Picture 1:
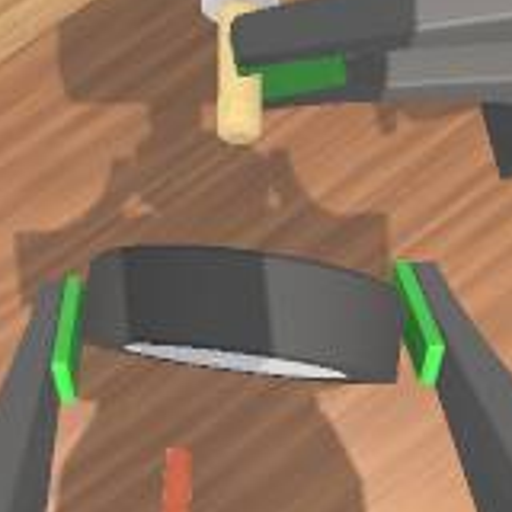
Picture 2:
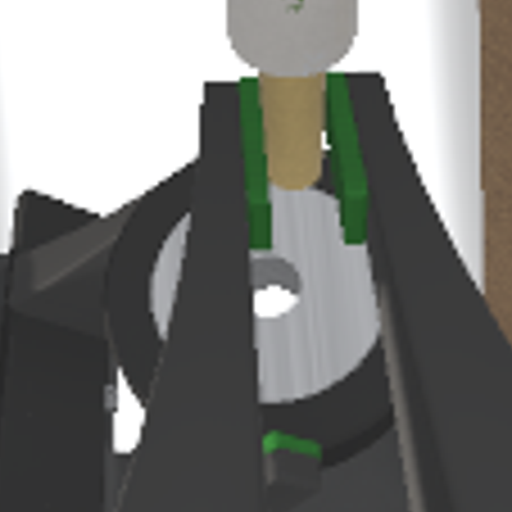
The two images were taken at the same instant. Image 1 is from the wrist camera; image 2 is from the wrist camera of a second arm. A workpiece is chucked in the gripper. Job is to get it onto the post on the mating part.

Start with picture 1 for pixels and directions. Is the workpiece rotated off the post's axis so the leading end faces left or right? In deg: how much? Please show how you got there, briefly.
Leading end at (245, 284)
10 mm back along its center line: (236, 347)
If it were straight, that would be at (244, 347)
The difference has a component of 8.2 px left
At about 6.52 px/mm, that's 8.2 / 6.52 = 1.3 mm
Its tail end leans asin(1.3 / 10) = 7° that way, so its leading end points right
=> right, 7°
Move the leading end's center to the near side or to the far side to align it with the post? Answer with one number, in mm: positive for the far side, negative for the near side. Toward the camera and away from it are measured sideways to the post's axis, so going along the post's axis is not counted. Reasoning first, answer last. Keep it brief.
Picture 1: leading end at (245, 284), post at (239, 138)
Picture 2: leading end at (268, 285), post at (292, 172)
Let g be the gap along the axis, d the offset away from picture 1's camera, and s the offset to the right in picture 1
s ≈ 1.0 mm
In picture 1 it looks 22.0 mm out along the axis: 0.91 g + 0.41 d = 22.0
In picture 2 it looks -3.5 mm across the axis (right is positive): 1.0 d + 0.03 s = -3.5
Solving: g = 25.8 mm, d = -3.5 mm
=> 3.5
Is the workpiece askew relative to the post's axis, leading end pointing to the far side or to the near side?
near side
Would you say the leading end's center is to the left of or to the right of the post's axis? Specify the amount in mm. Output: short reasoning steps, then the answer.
Leading end at (245, 284), post at (239, 138)
Gap along the axis ≈ 25.7 mm
Pushed straight on, it lands at (245, 129)
Its miss has a component of 5.9 px right
Scale that way ≈ 6.09 px/mm
Offset = 5.9 / 6.09 = 1.0 mm
=> right, 1.0 mm
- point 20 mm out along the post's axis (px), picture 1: (239, 254)
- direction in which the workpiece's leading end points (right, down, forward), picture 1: [0.14, -0.98, 0.12]
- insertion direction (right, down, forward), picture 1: [0.01, -0.99, 0.17]
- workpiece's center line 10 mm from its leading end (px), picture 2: (272, 310)
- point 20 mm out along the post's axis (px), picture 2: (293, 257)
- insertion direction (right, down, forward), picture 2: [-0.05, -0.59, -0.81]
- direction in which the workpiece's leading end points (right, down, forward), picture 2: [-0.09, -0.48, -0.87]
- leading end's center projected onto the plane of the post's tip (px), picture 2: (263, 179)
